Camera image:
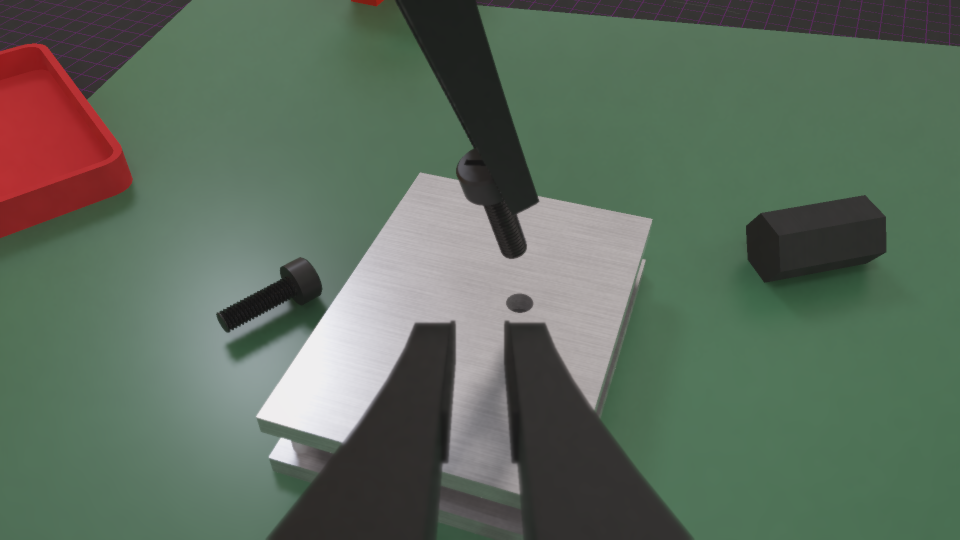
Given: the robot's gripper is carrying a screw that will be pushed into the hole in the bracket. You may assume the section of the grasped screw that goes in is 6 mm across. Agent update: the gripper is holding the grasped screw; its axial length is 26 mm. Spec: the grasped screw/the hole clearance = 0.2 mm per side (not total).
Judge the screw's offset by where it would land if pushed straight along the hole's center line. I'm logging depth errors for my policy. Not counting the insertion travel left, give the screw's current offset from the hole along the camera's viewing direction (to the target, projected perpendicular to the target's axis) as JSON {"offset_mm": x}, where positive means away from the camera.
{"offset_mm": -0.7}
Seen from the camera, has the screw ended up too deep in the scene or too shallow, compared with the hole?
Too shallow
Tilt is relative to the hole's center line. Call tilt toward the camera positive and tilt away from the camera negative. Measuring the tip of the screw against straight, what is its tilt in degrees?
-8.2°
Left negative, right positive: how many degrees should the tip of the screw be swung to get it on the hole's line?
-14.2°
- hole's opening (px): (519, 303)
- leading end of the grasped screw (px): (514, 249)
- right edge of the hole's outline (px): (533, 303)
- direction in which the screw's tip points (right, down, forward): [0.26, 0.62, 0.74]
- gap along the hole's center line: 17.1 mm
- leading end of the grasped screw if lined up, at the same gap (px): (521, 247)
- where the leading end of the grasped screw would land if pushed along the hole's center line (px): (512, 305)
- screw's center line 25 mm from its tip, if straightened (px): (516, 152)
